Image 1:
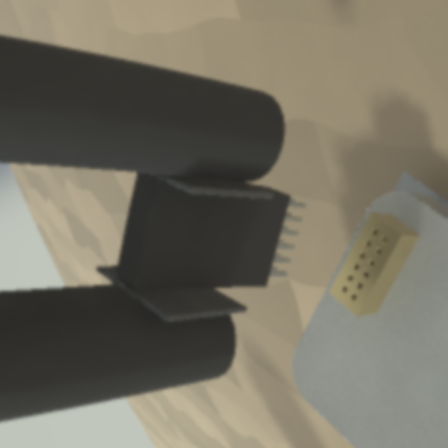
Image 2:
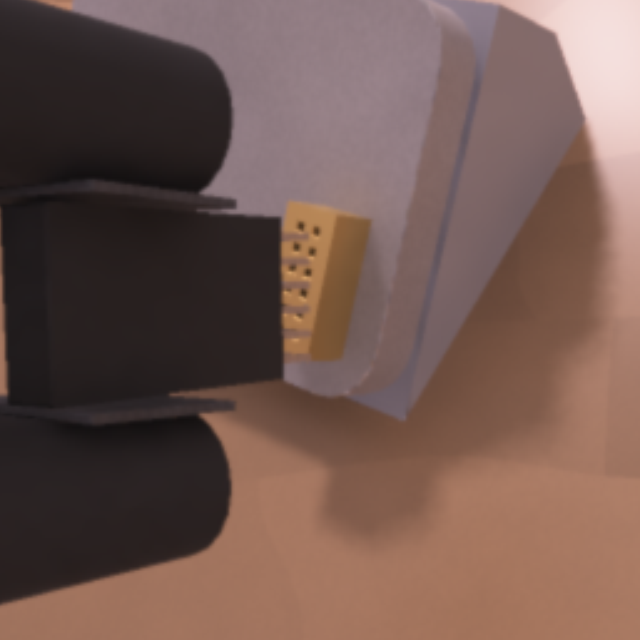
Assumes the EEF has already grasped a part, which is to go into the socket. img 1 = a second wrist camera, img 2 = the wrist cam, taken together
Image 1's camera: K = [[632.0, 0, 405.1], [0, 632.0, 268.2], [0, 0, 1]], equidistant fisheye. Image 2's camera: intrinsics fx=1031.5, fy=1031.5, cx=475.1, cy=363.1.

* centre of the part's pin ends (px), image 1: (290, 237)
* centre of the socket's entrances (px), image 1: (363, 265)
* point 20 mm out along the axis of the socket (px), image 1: (292, 270)
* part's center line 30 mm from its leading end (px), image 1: (152, 229)
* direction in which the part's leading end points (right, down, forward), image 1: [0.53, 0.01, 0.85]
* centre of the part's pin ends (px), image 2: (298, 297)
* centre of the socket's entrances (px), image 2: (297, 280)
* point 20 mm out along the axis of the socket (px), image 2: (166, 274)
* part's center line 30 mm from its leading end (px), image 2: (57, 304)
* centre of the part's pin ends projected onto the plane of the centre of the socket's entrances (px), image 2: (360, 299)
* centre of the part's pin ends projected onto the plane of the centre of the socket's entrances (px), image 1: (326, 237)
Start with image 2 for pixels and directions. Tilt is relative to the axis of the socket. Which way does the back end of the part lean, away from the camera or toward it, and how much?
Toward the camera, 2 degrees.
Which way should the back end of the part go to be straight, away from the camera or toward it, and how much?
Away from the camera, 2 degrees.
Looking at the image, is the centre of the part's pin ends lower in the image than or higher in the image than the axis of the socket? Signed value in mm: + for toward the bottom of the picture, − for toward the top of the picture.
1.8
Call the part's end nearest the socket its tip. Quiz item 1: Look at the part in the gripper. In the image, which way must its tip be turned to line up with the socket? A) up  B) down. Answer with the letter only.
B
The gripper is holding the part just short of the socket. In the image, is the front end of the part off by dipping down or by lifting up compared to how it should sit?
up
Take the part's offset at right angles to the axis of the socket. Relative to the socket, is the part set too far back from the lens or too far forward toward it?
Too far forward toward the lens, 9.9 mm.
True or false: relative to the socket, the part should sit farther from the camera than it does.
True
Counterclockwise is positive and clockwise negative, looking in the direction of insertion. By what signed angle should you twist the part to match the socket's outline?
-15°
